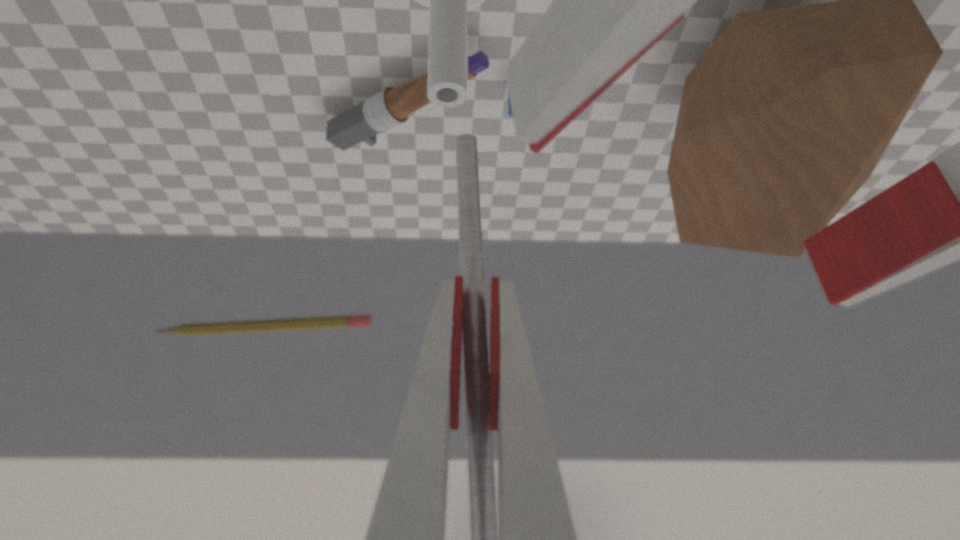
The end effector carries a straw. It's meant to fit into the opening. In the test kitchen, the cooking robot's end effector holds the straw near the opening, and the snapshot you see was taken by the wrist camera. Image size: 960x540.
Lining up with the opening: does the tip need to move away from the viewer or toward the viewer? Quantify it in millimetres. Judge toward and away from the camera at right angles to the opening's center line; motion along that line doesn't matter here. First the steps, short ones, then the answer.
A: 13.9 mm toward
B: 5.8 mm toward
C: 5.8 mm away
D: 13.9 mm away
Tip at (466, 140), opening at (447, 95)
Gap along the axis ≈ 16.3 mm
Pushed straight in, it lands at (466, 78)
Its miss has a component of 16.7 px toward the viewer
Scale that way ≈ 2.88 px/mm
Offset = 16.7 / 2.88 = 5.8 mm
=> C

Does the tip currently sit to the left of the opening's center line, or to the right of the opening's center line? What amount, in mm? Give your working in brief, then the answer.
Tip at (466, 140), opening at (447, 95)
Gap along the axis ≈ 16.3 mm
Pushed straight in, it lands at (466, 78)
Its miss has a component of 18.6 px to the right
Scale that way ≈ 4.49 px/mm
Offset = 18.6 / 4.49 = 4.1 mm
=> 4.1 mm right

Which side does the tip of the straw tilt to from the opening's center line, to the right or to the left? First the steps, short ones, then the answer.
Tip at (466, 140)
50 mm back along its center line: (476, 366)
If it were straight, that would be at (466, 367)
The difference has a component of 10.3 px to the right
At about 5.48 px/mm, that's 10.3 / 5.48 = 1.9 mm
Its back end leans asin(1.9 / 50) = 2° that way, so its tip points to the left
=> Left
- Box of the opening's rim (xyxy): [435, 87, 458, 102]
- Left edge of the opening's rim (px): (435, 95)
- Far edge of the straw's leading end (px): (465, 146)
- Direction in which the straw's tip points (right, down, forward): [-0.04, -0.90, 0.44]
